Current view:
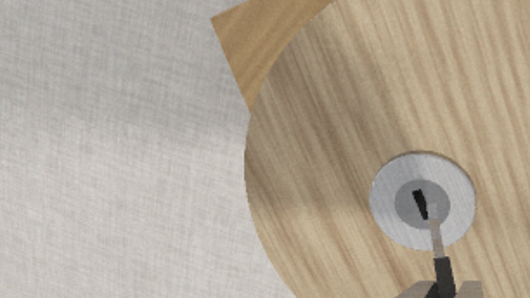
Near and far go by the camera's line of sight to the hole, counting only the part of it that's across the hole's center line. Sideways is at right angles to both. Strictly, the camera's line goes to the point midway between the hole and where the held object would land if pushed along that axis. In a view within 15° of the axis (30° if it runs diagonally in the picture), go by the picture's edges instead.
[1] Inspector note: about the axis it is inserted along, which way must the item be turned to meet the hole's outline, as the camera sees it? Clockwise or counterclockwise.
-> counterclockwise
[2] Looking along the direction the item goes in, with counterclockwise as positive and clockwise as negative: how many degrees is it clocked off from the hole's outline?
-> -14.5°
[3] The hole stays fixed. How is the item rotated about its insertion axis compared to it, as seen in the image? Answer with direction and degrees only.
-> clockwise 14.5 degrees
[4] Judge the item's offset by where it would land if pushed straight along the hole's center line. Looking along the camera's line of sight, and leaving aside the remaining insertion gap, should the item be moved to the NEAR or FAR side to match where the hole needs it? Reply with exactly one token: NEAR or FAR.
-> FAR
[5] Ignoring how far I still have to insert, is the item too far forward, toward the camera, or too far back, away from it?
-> It's too far forward.
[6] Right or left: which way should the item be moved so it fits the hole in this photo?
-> left
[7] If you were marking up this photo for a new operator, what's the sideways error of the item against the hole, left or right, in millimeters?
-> Right, 2.7 mm
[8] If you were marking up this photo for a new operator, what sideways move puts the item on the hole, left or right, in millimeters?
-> Left, 2.7 mm
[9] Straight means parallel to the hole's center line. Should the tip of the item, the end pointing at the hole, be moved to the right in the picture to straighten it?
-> Yes
